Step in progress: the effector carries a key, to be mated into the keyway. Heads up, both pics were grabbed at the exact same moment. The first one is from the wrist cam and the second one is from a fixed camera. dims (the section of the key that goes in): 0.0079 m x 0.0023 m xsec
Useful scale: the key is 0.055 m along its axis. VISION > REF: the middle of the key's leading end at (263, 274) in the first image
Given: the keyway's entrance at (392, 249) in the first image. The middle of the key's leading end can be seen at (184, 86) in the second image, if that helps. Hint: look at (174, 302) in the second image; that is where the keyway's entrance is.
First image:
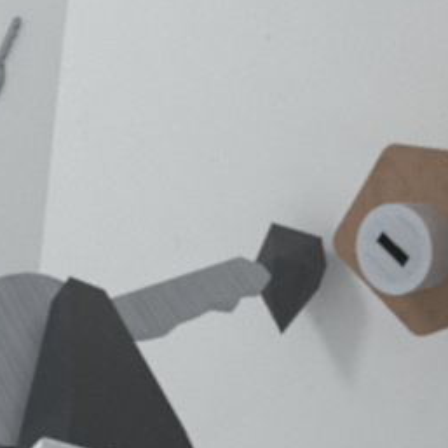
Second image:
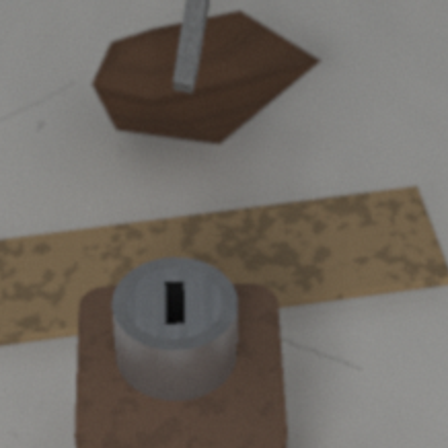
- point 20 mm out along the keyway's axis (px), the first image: (336, 256)
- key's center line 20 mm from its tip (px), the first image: (167, 309)
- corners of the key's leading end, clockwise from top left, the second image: (177, 78), (195, 82), (192, 93), (173, 89)
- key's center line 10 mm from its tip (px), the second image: (196, 15)
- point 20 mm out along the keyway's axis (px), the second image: (172, 200)
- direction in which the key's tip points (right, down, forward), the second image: [-0.15, 0.63, 0.76]
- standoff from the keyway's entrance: 38.9 mm
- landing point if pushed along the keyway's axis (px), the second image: (188, 301)
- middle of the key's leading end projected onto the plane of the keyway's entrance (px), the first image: (388, 257)
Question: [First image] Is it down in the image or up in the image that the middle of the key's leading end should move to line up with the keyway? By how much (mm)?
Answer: up, 1.5 mm
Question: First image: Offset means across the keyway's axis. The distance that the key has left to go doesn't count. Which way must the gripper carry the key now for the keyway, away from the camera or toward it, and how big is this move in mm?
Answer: Toward the camera, 1.3 mm.
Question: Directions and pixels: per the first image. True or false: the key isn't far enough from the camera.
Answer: False
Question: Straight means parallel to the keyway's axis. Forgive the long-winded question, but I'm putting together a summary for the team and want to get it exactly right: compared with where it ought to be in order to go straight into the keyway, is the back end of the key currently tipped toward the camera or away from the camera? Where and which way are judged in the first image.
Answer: Away
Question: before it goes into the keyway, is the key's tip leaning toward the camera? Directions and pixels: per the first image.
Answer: yes
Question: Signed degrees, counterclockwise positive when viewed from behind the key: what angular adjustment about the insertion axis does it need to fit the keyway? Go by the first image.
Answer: +10.6
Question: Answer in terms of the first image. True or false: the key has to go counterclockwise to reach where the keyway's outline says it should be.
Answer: True.
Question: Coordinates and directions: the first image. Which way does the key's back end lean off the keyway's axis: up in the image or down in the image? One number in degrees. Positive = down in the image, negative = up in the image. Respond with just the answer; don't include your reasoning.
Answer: 8.8
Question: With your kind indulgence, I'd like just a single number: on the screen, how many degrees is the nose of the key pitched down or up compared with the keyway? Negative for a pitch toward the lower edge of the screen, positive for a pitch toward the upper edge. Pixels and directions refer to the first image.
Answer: +8.8°
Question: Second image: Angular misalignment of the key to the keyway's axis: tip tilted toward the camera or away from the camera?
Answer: toward
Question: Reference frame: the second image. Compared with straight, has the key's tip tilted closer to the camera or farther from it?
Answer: Closer to the camera.
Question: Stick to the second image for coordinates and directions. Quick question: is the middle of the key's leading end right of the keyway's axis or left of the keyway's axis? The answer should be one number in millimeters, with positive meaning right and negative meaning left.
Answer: 1.9
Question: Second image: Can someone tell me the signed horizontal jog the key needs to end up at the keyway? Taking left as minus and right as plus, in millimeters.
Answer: -1.9 mm
